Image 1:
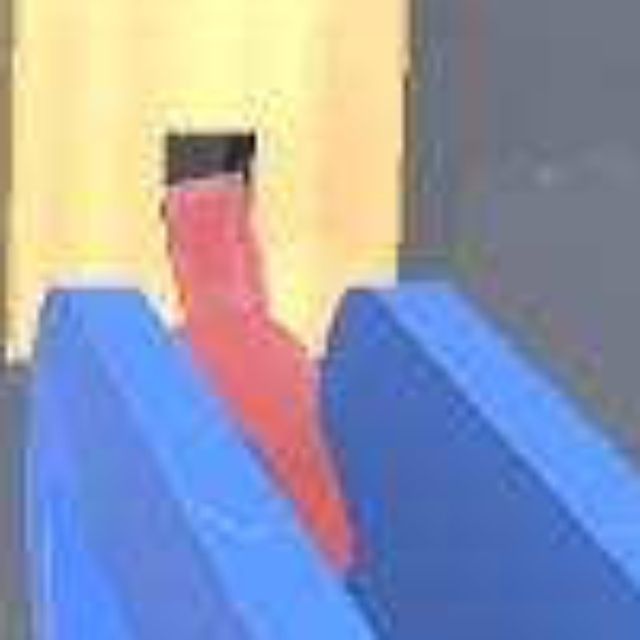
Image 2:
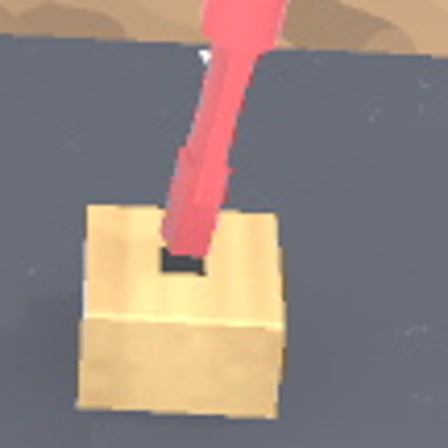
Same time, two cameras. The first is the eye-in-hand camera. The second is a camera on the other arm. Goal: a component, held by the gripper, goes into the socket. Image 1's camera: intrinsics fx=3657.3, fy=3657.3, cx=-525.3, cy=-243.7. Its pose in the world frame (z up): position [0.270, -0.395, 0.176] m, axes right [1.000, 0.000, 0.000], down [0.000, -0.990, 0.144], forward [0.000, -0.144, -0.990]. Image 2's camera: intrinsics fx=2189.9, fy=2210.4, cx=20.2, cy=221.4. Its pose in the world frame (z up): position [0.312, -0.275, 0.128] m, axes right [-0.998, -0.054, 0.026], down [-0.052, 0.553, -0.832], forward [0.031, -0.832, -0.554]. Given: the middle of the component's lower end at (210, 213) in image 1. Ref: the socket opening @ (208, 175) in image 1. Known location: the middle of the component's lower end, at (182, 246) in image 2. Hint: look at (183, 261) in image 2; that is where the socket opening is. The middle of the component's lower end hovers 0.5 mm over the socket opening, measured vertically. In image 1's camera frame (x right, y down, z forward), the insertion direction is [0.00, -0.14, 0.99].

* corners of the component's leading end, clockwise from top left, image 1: (167, 187), (237, 173), (253, 238), (183, 252)
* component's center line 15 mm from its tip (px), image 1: (225, 334)
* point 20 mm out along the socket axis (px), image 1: (307, 305)
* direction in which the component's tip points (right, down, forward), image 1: [0.15, -0.21, 0.97]
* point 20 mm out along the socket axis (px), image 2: (198, 65)
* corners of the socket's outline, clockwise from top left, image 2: (160, 247), (205, 249), (206, 275), (160, 273)
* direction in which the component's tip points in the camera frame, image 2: [-0.18, 0.85, 0.49]
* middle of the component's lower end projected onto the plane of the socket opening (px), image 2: (182, 251)
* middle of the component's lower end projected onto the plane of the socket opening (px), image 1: (208, 210)
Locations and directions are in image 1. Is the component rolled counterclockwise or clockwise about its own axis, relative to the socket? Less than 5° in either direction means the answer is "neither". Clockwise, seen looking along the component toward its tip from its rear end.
counterclockwise
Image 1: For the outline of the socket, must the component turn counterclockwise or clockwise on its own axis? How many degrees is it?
15° clockwise
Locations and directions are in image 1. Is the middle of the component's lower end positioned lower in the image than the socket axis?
yes
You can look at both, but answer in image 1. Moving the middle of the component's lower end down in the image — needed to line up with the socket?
no
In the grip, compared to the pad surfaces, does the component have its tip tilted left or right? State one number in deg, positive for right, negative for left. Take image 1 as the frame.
9
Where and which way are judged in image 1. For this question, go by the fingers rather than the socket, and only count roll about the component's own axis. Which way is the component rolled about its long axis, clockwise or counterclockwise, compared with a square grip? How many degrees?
15° counterclockwise
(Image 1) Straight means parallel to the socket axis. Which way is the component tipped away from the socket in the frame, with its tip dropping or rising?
rising
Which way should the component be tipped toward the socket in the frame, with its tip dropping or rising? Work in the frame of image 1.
dropping
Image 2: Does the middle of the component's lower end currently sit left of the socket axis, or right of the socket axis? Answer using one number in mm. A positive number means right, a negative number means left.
0
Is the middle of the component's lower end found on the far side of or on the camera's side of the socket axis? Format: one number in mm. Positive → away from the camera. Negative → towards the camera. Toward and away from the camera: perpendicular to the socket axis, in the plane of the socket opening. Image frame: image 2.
2
